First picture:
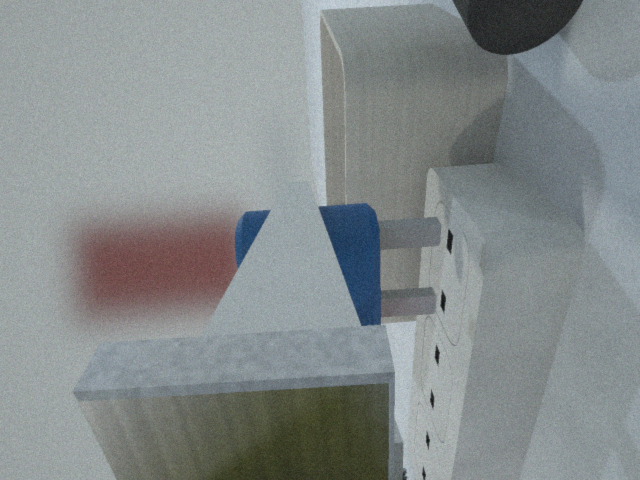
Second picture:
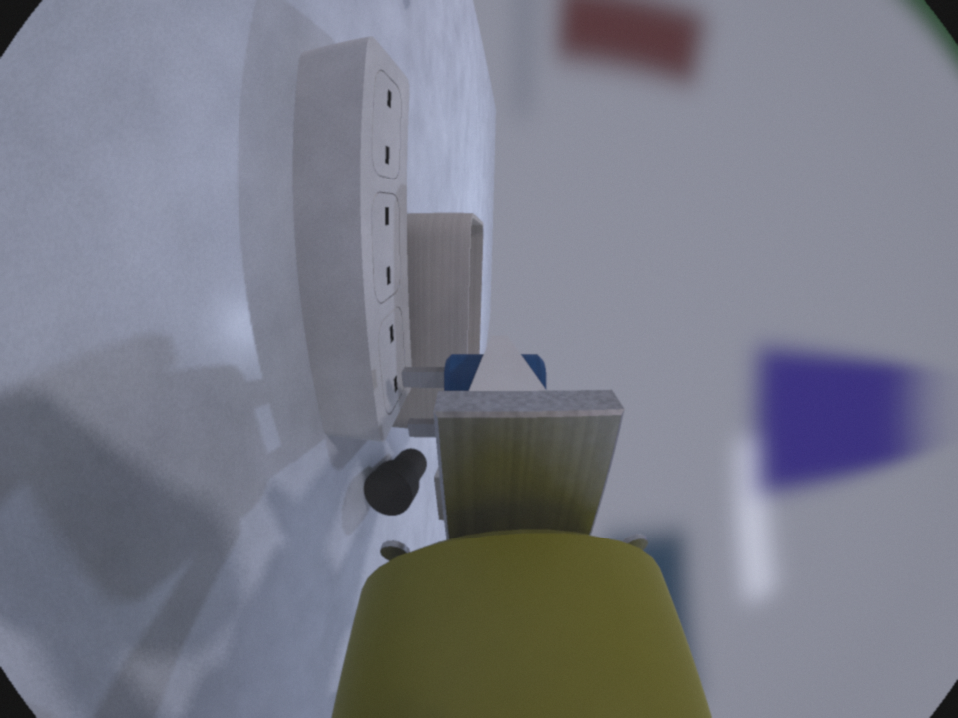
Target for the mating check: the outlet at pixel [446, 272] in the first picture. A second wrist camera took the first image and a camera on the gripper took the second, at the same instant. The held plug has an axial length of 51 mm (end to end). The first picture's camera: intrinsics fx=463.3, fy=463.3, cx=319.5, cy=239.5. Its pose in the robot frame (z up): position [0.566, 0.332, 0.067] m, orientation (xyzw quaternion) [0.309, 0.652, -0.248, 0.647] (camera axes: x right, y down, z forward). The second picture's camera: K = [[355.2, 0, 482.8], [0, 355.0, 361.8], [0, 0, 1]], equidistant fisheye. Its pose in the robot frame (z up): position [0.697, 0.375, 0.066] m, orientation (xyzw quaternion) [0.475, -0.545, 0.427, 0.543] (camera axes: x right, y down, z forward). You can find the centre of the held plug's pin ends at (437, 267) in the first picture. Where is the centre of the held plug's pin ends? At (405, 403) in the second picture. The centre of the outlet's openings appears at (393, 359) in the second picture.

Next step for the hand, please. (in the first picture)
Swing the held plug's tail end 4° to the near side, pivoting on its leading end. Shift the held plug 1.7 mm toward the bottom of the picture and 17.8 mm to the far side. Then slide it straight in.
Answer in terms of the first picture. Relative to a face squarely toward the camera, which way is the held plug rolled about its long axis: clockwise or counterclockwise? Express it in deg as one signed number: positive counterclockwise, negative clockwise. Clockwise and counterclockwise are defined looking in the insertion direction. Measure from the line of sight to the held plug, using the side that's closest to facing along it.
-35
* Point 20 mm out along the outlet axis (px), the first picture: (380, 278)
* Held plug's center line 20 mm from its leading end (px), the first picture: (361, 272)
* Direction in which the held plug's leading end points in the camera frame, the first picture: [1.00, -0.07, -0.03]
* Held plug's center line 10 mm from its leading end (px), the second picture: (432, 403)
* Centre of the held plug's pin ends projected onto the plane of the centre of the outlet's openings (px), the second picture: (386, 401)
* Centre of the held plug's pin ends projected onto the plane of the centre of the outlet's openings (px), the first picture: (466, 265)
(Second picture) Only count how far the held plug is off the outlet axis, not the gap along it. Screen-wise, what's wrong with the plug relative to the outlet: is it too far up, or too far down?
It's too far down on the screen.
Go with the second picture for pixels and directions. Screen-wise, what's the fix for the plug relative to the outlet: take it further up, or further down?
Take it further up on the screen.
